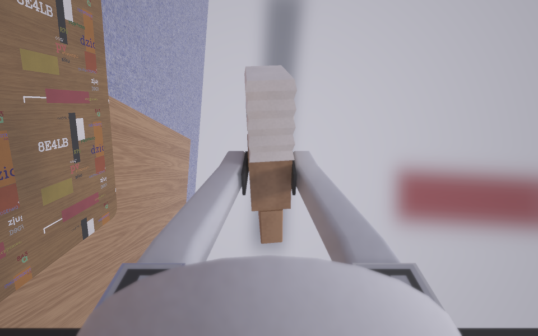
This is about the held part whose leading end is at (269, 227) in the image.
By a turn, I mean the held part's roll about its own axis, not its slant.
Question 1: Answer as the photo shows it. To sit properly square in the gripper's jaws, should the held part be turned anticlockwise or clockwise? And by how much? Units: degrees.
5° clockwise
